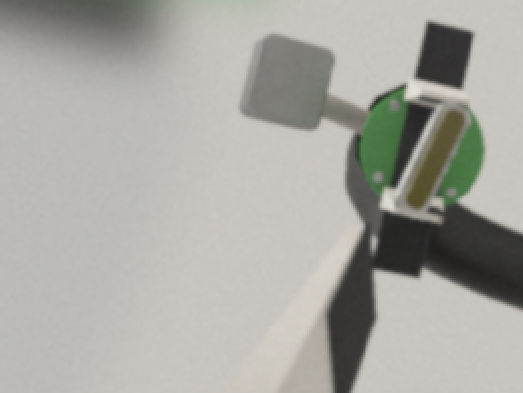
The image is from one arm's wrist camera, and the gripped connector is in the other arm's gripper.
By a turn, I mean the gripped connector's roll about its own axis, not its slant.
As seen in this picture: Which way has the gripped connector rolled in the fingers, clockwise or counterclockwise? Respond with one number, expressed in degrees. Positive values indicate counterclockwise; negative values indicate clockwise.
-12.7
